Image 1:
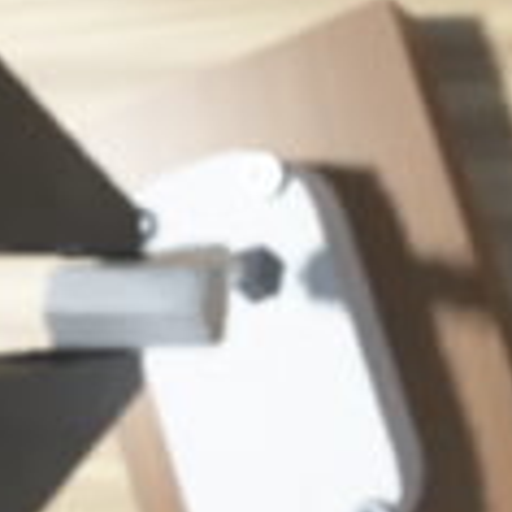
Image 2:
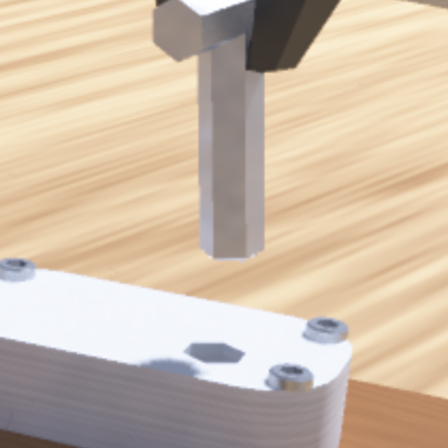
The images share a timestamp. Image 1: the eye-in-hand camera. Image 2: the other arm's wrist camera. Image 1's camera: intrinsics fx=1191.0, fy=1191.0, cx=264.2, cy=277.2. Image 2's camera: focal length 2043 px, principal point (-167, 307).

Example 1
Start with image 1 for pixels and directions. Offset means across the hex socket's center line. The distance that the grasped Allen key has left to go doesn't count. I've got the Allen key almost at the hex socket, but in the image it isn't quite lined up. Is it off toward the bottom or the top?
top
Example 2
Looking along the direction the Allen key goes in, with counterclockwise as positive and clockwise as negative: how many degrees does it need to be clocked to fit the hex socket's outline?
19°
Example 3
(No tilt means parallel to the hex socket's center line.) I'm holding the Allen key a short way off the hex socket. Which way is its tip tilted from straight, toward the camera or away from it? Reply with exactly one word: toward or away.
away
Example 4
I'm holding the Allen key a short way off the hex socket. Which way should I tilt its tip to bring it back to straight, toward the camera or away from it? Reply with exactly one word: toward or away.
toward
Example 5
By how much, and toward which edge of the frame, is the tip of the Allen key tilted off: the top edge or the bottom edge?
5° toward the top edge
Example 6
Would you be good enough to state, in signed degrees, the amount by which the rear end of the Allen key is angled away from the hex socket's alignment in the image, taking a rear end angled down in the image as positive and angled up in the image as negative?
+5°
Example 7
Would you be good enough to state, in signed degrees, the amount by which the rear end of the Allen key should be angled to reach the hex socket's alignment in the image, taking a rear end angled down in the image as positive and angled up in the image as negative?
-5°
